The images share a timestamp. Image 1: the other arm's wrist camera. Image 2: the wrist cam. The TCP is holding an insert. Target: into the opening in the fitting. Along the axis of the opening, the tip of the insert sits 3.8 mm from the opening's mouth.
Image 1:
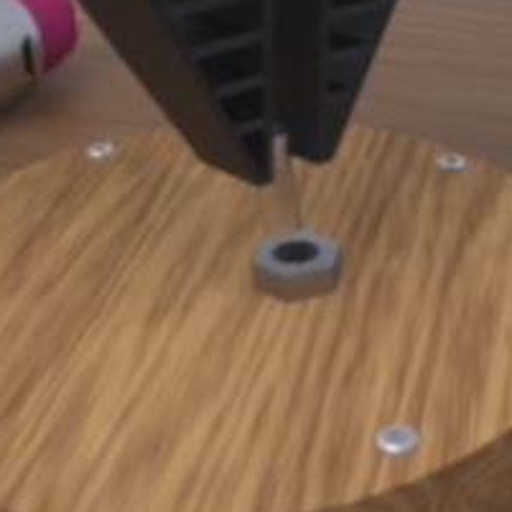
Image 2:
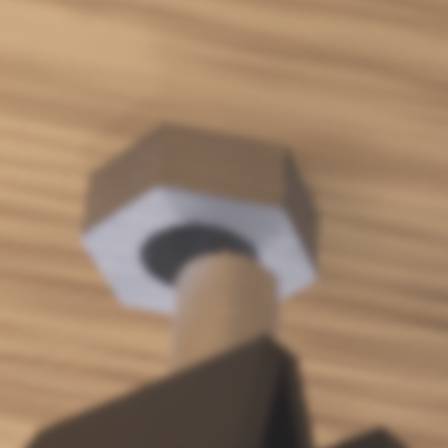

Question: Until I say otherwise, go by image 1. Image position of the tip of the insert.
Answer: (283, 227)
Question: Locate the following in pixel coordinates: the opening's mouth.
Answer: (296, 252)
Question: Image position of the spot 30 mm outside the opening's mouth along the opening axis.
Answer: (287, 93)
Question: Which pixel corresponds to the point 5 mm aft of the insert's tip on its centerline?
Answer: (278, 202)
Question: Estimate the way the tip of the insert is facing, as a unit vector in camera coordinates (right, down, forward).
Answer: [0.09, 0.80, 0.59]
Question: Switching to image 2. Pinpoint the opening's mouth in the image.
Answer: (199, 259)
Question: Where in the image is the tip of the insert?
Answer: (228, 288)
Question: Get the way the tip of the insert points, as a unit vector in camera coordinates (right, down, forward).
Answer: [0.06, -0.77, 0.63]
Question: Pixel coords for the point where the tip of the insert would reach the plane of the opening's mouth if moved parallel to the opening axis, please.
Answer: (232, 243)
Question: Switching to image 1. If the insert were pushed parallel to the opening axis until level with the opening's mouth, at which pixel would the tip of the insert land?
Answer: (284, 246)
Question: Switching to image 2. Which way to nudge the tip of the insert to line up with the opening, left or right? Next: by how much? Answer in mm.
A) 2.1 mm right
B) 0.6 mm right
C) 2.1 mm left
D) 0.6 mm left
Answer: C
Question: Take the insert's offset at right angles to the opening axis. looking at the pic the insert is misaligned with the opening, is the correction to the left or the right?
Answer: to the left
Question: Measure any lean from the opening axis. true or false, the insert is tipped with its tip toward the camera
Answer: false
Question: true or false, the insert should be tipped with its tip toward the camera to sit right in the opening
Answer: true
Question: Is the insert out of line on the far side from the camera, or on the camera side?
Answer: On the camera side, 2.2 mm.
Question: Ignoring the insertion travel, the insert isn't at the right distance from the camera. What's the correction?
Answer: Move it farther from the camera.
